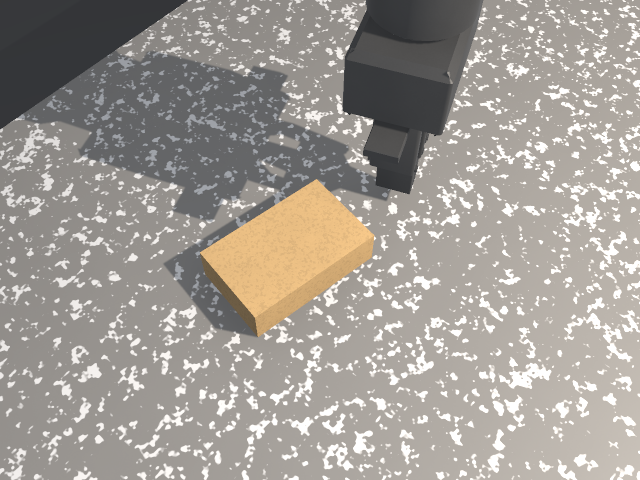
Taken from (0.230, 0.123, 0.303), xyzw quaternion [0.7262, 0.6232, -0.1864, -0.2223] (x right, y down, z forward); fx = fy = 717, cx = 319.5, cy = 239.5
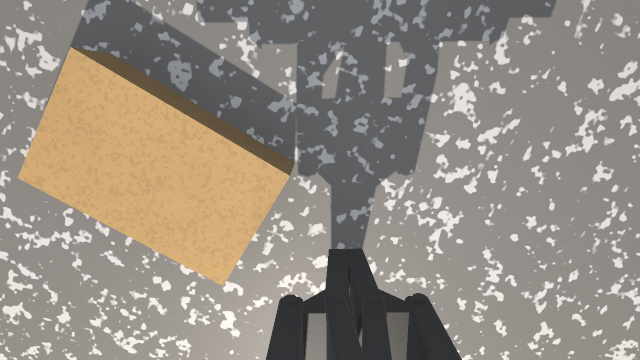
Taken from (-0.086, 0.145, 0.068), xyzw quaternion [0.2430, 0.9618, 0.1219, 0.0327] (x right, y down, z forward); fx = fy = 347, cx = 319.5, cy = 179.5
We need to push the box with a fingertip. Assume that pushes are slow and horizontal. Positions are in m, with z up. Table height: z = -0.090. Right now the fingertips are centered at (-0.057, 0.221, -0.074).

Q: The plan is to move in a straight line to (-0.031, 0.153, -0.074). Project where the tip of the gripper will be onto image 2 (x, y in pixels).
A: (217, 170)

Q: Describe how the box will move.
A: It slides, and turns counterclockwise by about 20° (seen from above).

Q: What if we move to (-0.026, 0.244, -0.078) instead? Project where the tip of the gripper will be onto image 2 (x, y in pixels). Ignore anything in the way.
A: (310, 332)
